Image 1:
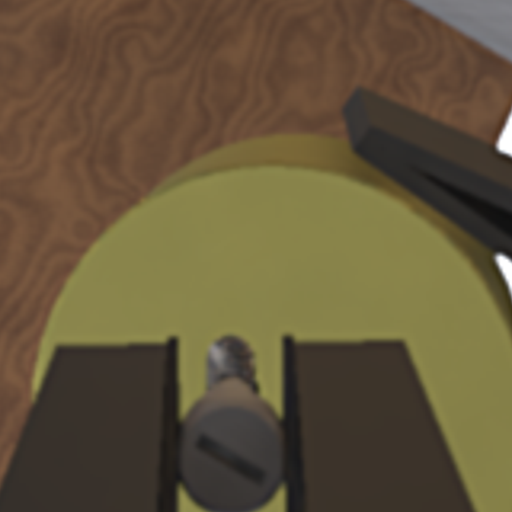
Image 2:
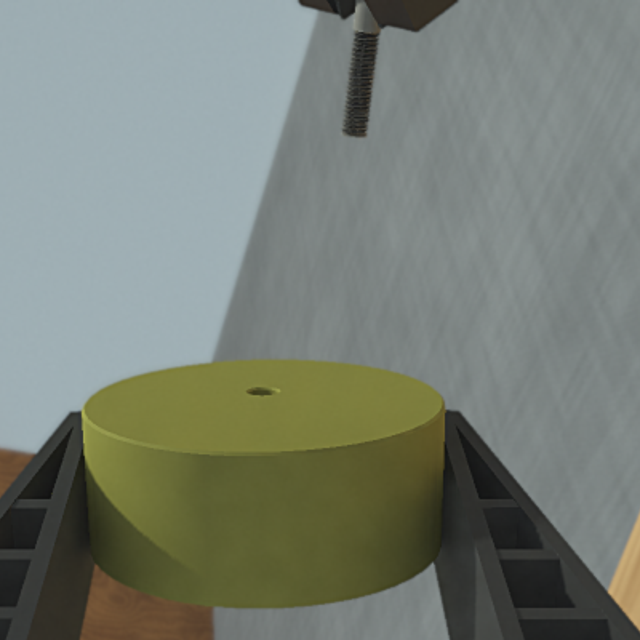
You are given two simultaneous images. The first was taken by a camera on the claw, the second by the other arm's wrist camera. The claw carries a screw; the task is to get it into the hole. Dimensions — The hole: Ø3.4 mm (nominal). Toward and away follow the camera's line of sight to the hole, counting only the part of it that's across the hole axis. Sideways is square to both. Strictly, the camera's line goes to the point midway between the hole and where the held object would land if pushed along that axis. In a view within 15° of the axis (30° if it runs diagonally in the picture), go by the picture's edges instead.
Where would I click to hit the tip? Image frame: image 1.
[230, 358]
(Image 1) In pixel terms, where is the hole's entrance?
[239, 392]
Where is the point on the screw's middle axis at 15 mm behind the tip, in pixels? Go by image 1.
[231, 428]
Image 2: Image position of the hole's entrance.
[263, 391]
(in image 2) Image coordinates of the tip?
[353, 135]
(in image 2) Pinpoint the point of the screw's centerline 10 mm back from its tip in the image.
[366, 36]
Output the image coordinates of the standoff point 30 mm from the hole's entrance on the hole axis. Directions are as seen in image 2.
[258, 110]
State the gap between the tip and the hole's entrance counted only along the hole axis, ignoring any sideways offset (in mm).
27.1
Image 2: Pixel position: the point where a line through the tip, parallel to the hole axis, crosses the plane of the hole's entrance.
[352, 383]
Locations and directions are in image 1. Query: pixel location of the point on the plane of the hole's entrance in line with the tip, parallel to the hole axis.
[285, 264]
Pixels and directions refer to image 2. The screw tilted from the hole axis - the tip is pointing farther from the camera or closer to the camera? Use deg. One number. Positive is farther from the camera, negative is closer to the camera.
6
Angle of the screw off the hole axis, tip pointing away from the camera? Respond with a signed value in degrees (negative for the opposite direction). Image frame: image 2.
6
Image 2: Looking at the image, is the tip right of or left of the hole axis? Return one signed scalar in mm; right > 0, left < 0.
10.0
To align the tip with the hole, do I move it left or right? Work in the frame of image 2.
Left
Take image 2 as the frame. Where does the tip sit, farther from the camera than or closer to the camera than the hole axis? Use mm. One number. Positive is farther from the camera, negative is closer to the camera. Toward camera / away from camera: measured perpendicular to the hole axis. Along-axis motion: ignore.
2.9
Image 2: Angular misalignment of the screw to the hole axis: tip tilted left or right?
Left
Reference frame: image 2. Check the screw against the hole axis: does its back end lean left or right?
Right
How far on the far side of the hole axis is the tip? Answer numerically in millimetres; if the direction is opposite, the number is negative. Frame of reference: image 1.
-10.3
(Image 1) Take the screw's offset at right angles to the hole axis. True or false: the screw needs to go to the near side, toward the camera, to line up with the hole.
False
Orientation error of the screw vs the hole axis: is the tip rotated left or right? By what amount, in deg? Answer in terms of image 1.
7 degrees left
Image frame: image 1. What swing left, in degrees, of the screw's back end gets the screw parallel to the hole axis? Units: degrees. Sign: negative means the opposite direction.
7
